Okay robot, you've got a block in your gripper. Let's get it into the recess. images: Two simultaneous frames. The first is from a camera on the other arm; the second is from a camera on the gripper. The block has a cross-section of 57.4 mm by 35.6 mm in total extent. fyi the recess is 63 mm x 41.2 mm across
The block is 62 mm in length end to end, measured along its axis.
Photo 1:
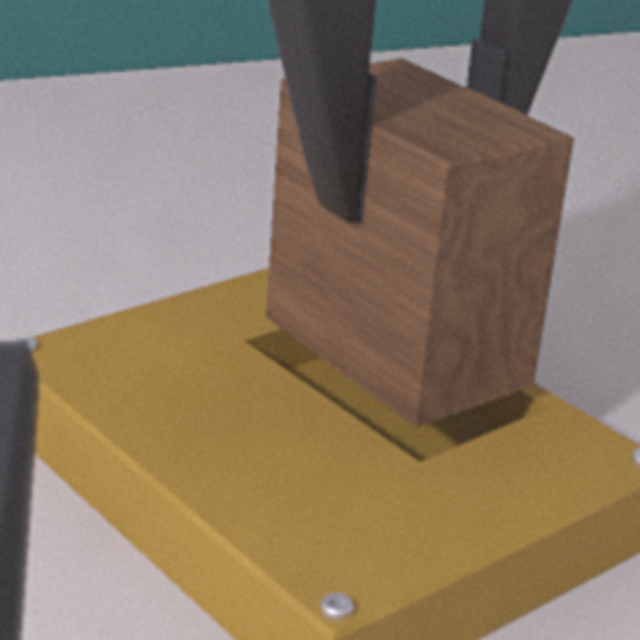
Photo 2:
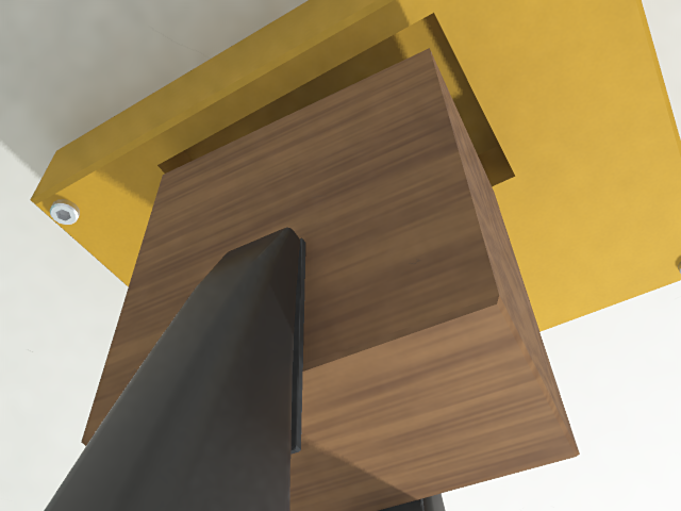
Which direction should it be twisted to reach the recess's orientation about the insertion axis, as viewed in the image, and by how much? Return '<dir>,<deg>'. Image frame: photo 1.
counterclockwise,3.0

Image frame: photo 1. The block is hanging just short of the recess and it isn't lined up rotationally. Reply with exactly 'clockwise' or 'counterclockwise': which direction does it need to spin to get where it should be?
counterclockwise

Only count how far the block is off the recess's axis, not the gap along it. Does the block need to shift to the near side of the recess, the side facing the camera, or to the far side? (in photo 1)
near

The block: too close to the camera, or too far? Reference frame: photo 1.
Too far
